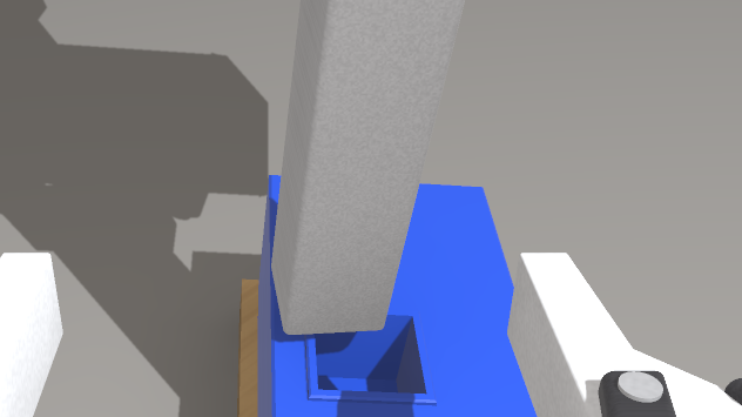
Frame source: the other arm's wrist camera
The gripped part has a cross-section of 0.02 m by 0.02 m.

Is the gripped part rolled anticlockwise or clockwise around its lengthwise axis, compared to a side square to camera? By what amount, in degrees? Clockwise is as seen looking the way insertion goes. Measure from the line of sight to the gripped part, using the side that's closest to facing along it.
18 deg anticlockwise
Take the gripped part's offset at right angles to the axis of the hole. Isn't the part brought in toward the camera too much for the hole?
No
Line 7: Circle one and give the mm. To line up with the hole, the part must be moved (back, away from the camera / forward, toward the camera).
Forward, toward the camera, 8.9 mm
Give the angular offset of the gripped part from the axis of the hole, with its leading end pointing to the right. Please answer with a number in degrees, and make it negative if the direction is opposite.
-1
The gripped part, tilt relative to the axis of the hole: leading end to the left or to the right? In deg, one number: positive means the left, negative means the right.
1
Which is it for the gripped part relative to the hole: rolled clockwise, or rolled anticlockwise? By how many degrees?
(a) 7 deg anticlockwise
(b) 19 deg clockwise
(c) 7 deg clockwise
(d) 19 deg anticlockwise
a
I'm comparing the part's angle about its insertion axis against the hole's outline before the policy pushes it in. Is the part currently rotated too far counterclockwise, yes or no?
Yes.
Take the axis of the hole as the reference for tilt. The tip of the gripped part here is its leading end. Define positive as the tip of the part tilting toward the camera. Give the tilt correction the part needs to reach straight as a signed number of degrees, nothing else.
2
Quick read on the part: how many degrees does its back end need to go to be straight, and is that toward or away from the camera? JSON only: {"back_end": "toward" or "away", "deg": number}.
{"back_end": "away", "deg": 2}
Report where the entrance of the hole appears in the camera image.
(367, 350)
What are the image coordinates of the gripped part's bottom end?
(326, 294)
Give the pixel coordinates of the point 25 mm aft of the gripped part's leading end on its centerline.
(342, 199)
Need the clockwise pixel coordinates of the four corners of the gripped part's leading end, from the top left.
(270, 261), (364, 258), (385, 329), (284, 335)
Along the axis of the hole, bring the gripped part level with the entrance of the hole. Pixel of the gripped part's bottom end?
(323, 309)
